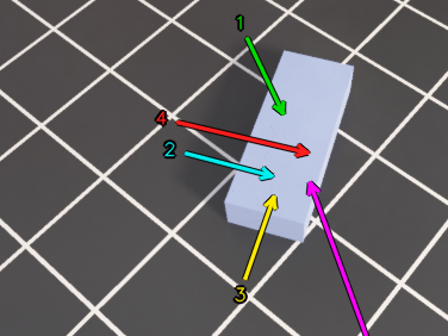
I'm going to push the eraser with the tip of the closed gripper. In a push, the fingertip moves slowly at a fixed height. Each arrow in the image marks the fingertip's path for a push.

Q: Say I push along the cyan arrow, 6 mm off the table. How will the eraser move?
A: It slides, and turns counterclockwise by about 20° (seen from above).
